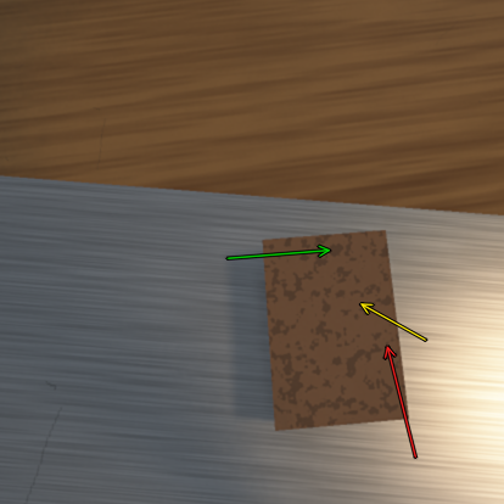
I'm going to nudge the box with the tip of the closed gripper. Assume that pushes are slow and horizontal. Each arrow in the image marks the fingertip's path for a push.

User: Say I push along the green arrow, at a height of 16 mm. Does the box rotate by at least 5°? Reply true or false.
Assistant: true
